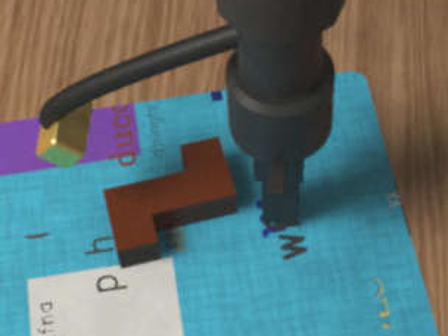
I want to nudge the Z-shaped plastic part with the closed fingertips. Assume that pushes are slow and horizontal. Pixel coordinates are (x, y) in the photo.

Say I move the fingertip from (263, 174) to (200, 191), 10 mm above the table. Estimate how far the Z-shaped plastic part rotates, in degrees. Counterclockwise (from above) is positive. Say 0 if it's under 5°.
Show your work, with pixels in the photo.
In the photo, it goes mostly left.
The center of mass is at (170, 201).
The push's line passes through the center of mass.
Pushing left, through the center of mass, slides it with almost no turn.
Answer: 0
